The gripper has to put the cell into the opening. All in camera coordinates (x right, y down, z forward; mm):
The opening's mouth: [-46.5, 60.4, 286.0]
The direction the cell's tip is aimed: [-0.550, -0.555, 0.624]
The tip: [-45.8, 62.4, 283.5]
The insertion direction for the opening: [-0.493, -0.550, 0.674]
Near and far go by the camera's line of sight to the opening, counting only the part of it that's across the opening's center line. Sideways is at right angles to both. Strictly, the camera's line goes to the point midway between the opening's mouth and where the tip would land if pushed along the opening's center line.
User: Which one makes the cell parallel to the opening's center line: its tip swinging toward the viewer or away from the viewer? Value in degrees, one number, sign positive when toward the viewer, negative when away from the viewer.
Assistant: -2.8

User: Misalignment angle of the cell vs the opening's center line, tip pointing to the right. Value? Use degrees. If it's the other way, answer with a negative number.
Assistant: -3.3

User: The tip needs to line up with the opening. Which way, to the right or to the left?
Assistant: Right
